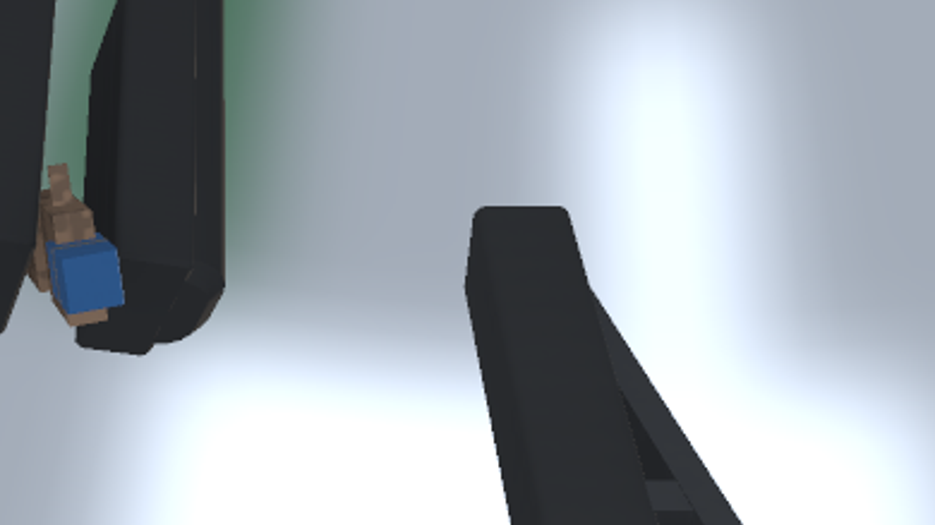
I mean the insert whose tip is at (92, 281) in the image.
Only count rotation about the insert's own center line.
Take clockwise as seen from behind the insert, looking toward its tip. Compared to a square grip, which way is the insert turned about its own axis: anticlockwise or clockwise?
clockwise
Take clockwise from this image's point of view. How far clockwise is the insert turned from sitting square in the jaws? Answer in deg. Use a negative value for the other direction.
-18
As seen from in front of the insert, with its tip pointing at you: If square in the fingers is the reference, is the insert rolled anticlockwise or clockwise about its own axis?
anticlockwise
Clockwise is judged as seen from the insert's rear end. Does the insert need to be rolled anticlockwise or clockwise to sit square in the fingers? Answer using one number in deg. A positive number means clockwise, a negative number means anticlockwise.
-18
